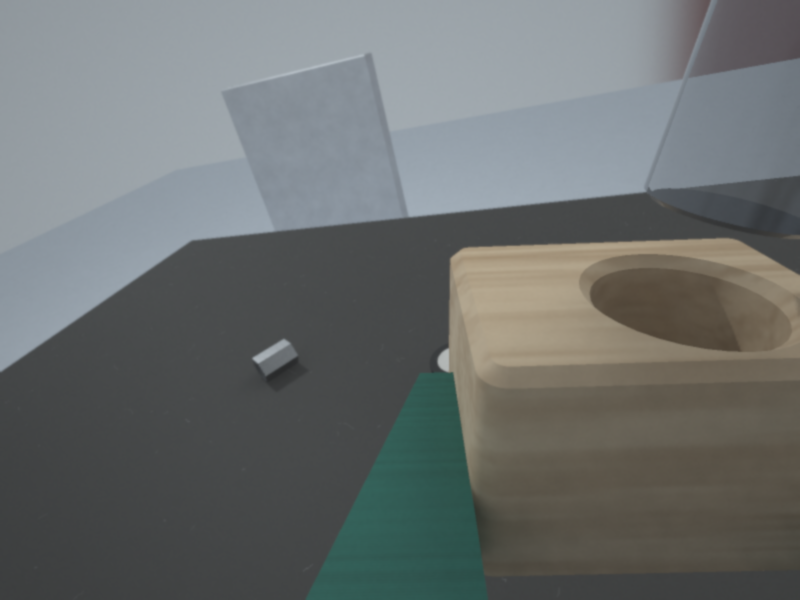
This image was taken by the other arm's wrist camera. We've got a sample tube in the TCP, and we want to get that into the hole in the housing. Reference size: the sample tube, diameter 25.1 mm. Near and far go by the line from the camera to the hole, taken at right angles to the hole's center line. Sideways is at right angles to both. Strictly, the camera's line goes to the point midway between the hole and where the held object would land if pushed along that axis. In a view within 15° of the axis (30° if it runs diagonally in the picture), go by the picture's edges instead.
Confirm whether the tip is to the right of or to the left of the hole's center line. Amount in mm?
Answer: 2.3 mm right
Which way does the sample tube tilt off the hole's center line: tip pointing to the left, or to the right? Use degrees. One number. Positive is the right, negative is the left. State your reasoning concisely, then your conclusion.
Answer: Tip at (728,210)
10 mm back along its center line: (760,143)
If it were straight, that would be at (749,142)
The difference has a component of 10.6 px to the right
At about 8.52 px/mm, that's 10.6 / 8.52 = 1.2 mm
Its rear end leans asin(1.2 / 10) = 7° that way, so its tip points to the left
Answer: -7
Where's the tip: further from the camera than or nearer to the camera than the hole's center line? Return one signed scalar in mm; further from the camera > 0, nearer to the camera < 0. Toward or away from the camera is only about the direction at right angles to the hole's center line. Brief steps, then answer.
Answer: Tip at (728,210), hole at (685,293)
Gap along the axis ≈ 12.7 mm
Pushed straight in, it lands at (705,284)
Its miss has a component of 13.3 px further from the camera
Scale that way ≈ 2.52 px/mm
Offset = 13.3 / 2.52 = 5.3 mm
Answer: +5.3
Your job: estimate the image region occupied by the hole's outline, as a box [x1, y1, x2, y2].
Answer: [591, 258, 796, 343]
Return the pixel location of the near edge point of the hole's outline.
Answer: (671,334)
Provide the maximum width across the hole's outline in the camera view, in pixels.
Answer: 209
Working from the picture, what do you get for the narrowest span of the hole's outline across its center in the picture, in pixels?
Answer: 76
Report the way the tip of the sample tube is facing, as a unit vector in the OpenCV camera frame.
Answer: [-0.10, 0.86, 0.49]
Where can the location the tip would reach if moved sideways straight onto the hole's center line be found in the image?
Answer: (707,217)
